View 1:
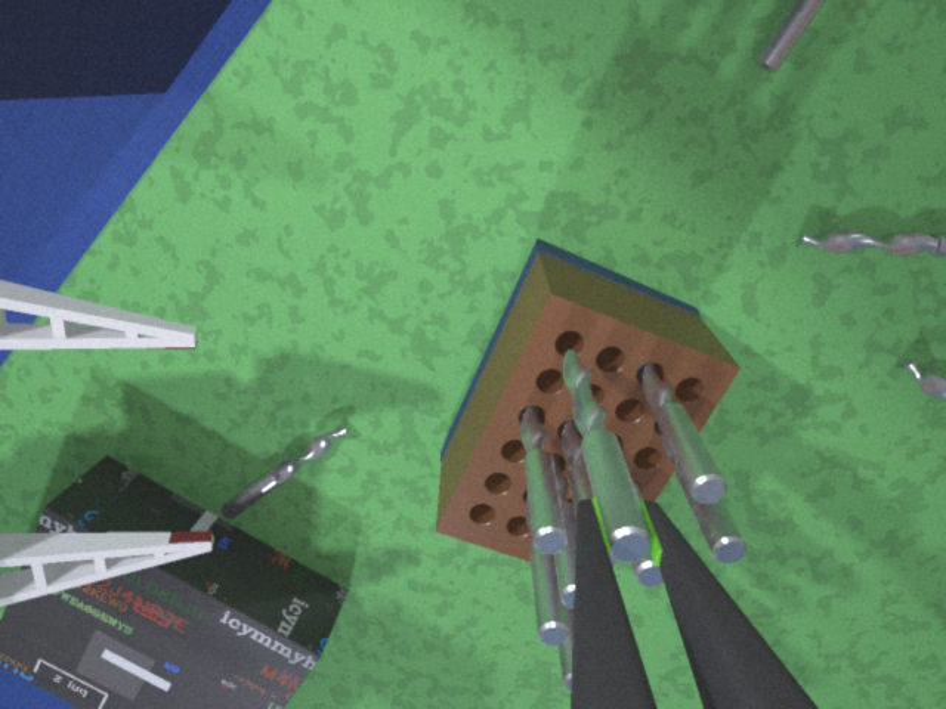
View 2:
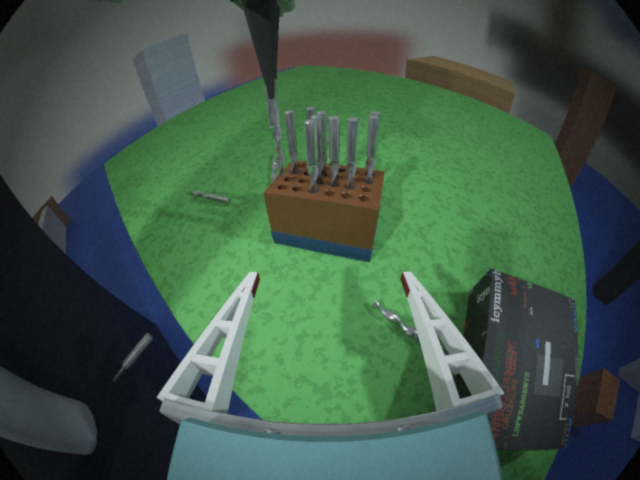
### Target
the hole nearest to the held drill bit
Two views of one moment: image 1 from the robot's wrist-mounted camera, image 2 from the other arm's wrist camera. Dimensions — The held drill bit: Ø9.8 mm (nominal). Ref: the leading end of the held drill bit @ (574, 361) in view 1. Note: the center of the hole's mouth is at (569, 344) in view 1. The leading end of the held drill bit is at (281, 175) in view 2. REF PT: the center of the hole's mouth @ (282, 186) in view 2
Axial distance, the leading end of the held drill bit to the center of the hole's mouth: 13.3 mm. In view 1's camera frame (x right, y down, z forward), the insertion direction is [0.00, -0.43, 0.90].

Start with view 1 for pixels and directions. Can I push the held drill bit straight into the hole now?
Yes. It's lined up and straight, so push it straight in.
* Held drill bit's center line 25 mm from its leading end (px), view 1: (585, 397)
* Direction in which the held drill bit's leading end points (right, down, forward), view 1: [0.01, -0.43, 0.90]
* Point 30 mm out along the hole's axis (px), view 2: (279, 159)
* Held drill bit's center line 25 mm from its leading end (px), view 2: (278, 151)
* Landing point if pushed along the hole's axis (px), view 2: (282, 186)
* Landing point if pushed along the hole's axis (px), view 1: (569, 345)
